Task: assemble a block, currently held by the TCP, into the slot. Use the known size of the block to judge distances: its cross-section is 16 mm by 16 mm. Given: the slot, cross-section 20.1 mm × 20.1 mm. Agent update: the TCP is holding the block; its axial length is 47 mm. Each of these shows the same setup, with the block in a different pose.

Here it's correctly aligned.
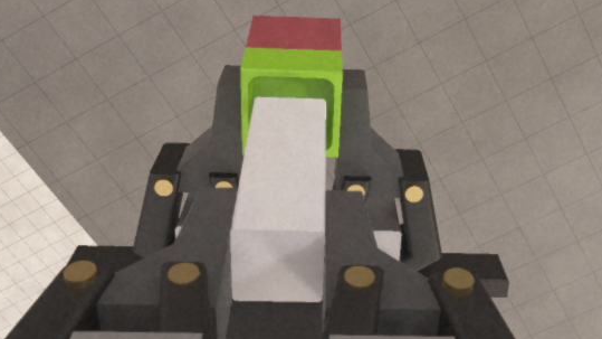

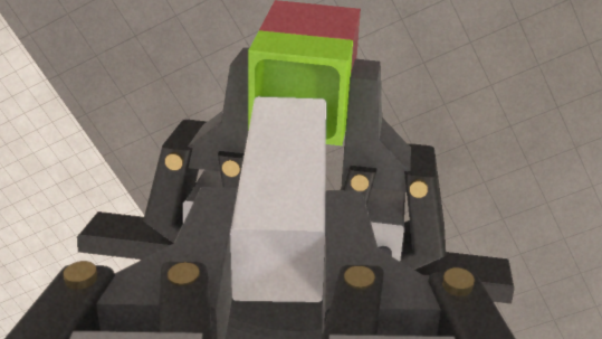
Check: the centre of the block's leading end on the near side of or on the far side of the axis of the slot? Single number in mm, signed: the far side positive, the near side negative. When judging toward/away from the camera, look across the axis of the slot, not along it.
2
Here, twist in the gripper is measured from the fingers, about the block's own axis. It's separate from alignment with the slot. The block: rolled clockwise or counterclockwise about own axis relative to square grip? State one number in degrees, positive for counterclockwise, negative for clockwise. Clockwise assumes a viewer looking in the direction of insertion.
0
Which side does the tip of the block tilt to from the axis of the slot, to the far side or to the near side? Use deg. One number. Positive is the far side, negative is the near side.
3
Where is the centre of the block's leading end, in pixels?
(289, 128)
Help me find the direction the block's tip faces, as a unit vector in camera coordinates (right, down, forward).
[-0.03, -0.47, 0.88]

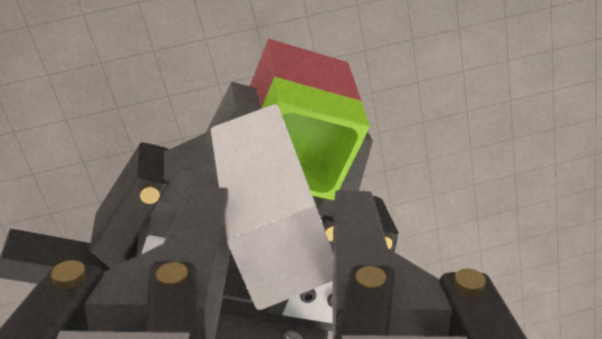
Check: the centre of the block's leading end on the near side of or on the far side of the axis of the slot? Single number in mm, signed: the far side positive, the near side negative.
-7
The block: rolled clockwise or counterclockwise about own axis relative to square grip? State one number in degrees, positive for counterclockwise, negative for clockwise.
19
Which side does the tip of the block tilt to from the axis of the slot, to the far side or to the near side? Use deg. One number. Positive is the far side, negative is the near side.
9
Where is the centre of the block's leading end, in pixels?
(255, 145)
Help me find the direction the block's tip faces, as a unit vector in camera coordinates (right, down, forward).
[-0.24, -0.36, 0.90]

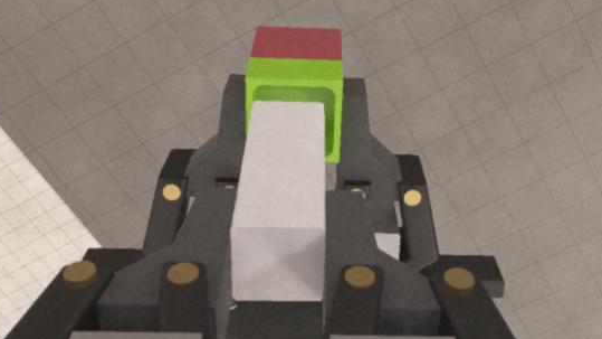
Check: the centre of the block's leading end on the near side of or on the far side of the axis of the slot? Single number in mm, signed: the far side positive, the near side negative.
-4
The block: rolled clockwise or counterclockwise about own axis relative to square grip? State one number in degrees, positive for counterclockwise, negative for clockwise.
0
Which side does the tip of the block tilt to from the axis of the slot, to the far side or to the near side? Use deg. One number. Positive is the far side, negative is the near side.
1
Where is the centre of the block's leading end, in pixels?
(288, 132)
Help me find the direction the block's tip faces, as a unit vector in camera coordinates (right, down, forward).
[-0.04, -0.45, 0.89]

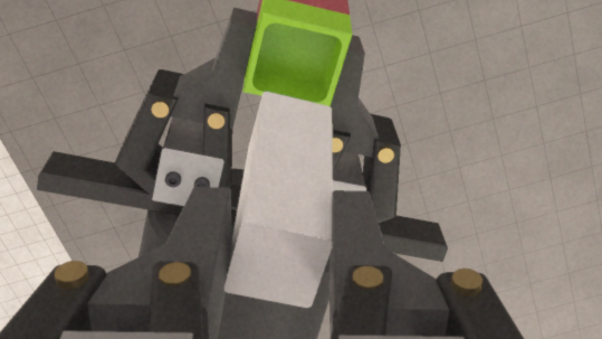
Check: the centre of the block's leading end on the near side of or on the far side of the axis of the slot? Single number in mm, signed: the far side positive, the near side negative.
3
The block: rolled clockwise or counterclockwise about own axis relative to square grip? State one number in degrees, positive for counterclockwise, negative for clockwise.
-13
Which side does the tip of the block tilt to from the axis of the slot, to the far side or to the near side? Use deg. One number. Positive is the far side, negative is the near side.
2
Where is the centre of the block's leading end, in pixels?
(289, 128)
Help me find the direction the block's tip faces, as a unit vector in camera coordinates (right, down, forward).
[-0.03, -0.47, 0.88]
